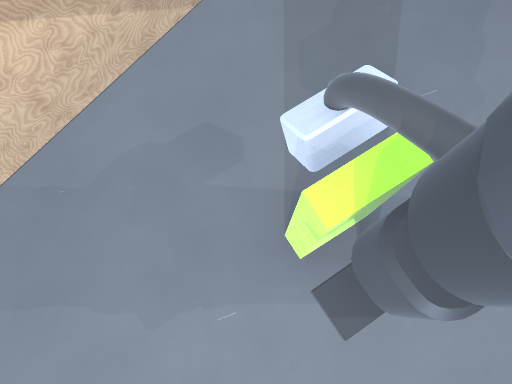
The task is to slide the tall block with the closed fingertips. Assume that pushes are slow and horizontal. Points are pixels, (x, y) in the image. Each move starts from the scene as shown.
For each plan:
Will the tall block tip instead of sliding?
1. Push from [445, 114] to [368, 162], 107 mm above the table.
Yes.
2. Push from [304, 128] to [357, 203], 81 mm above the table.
Yes.
